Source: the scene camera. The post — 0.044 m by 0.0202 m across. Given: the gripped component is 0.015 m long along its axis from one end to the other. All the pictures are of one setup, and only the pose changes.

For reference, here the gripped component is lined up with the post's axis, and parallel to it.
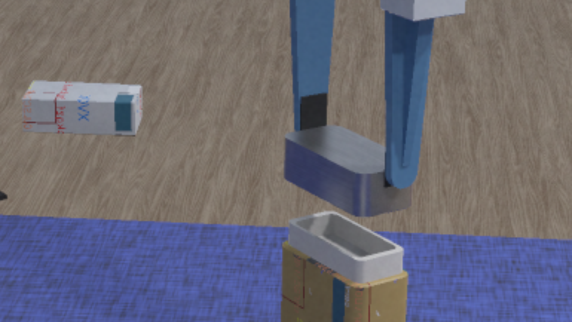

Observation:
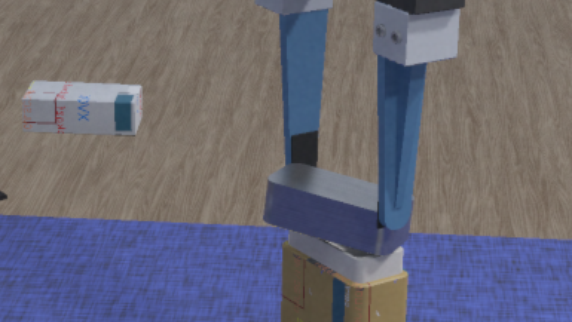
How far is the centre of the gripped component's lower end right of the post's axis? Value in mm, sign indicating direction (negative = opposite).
-3.4
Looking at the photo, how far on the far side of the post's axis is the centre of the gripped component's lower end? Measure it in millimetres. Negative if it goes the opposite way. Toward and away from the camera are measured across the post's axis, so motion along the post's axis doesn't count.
-2.4
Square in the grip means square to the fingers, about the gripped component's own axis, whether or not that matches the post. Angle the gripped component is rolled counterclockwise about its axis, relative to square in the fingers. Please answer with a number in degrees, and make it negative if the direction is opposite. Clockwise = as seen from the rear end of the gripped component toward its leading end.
31
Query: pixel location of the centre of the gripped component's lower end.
[335, 229]
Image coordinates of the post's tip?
[345, 235]
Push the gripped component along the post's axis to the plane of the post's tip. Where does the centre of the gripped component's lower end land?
[335, 237]
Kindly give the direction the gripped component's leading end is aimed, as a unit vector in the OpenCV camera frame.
[-0.16, 0.91, 0.38]
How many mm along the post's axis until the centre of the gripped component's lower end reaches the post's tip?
3.0 mm

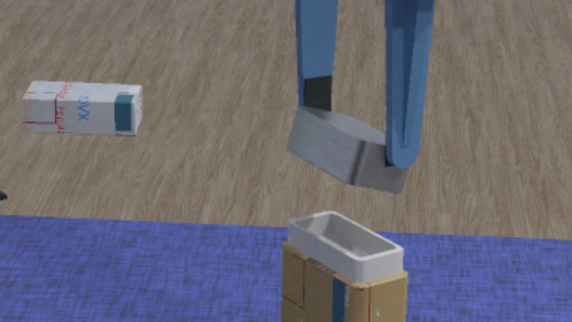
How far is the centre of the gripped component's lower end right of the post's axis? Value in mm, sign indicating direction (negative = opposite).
-1.6
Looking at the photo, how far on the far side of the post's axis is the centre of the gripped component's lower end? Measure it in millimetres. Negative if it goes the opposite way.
2.7
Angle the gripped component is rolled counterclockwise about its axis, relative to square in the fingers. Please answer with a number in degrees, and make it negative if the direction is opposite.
-5
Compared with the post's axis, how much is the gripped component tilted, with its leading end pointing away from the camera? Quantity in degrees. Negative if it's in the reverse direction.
-10
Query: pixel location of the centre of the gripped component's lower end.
[342, 170]
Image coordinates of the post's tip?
[345, 235]
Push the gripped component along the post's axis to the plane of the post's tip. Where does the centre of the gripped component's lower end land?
[340, 231]
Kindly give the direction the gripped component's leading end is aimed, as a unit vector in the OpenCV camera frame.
[-0.29, 0.94, 0.19]
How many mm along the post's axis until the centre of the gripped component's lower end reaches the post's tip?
22.9 mm

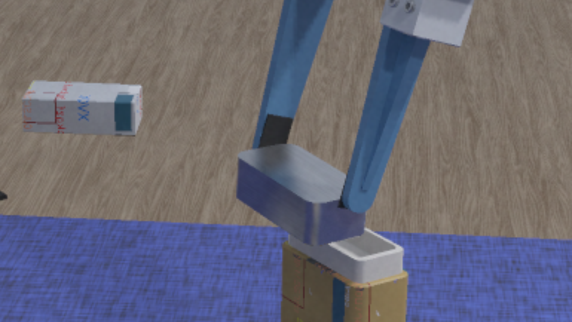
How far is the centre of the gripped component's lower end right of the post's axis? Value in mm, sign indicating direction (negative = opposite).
-15.9
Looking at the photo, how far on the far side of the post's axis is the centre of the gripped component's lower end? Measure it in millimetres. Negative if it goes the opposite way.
-11.6
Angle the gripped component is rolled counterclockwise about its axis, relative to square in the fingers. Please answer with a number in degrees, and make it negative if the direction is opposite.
0
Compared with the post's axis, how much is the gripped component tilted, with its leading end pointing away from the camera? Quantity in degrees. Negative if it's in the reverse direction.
3
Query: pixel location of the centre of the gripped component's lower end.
[299, 214]
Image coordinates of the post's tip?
[345, 235]
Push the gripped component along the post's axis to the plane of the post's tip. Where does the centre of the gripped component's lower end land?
[298, 246]
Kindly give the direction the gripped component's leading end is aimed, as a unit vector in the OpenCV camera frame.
[-0.10, 0.90, 0.43]
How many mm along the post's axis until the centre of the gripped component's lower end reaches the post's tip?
11.8 mm

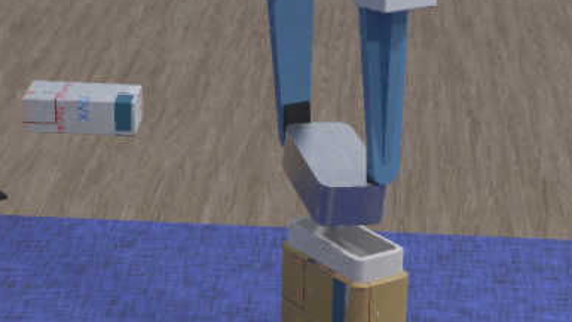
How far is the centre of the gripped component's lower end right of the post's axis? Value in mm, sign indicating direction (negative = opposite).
-5.5
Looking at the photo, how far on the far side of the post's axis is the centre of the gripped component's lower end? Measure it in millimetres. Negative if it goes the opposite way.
6.8
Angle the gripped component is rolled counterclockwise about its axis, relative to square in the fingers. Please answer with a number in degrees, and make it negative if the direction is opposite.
-18
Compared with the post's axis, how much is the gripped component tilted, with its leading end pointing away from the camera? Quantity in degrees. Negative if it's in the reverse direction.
7
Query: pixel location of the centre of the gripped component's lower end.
[330, 193]
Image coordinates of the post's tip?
[345, 235]
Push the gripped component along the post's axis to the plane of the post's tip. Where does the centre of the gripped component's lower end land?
[329, 227]
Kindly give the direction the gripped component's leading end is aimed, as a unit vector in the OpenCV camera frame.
[-0.15, 0.86, 0.49]
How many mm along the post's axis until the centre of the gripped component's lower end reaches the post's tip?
12.9 mm

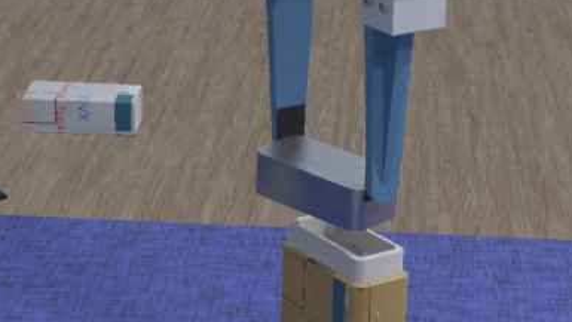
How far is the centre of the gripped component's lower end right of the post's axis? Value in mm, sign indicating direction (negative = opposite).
-7.3
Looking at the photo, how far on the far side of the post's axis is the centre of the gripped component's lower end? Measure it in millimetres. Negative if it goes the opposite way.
-1.6
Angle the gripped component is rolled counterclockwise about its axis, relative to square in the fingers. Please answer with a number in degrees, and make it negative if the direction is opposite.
14
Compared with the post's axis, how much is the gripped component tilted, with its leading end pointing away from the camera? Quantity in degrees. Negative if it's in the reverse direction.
3
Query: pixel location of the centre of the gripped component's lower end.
[324, 203]
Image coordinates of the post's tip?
[345, 235]
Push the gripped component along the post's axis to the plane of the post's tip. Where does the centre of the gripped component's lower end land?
[324, 236]
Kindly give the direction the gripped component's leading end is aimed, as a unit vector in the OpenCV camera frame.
[-0.10, 0.90, 0.43]
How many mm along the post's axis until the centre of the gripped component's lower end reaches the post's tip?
12.2 mm

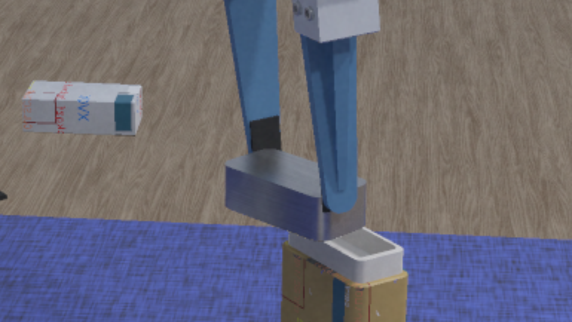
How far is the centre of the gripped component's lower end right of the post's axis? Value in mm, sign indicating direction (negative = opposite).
-17.4
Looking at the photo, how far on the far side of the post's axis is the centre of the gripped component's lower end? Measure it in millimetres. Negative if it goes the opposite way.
-12.1
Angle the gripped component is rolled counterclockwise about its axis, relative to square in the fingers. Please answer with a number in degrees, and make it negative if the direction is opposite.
19
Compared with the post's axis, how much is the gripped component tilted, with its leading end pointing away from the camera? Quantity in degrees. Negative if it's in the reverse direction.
0
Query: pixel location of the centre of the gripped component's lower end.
[294, 215]
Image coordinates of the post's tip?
[345, 235]
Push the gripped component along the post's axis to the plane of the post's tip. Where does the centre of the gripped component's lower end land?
[294, 246]
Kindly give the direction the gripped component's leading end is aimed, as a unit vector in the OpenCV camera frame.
[-0.05, 0.92, 0.39]
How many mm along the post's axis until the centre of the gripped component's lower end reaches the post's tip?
11.5 mm

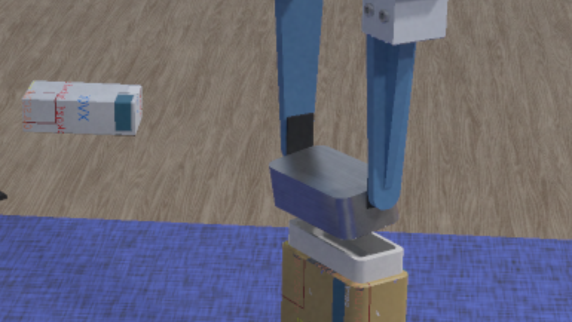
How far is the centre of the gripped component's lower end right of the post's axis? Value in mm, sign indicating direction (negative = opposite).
-3.5
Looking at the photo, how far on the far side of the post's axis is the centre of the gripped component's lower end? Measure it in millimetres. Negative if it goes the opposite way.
1.3
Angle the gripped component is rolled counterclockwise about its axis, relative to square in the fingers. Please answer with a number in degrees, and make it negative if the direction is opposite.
0
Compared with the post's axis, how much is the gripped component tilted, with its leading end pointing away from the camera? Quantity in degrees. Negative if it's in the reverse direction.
3
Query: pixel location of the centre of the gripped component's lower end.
[335, 211]
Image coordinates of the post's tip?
[345, 235]
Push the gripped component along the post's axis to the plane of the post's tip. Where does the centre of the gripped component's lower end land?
[335, 233]
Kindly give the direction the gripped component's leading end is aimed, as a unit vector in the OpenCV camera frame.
[0.09, 0.89, 0.44]
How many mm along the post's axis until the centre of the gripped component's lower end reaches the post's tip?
8.1 mm
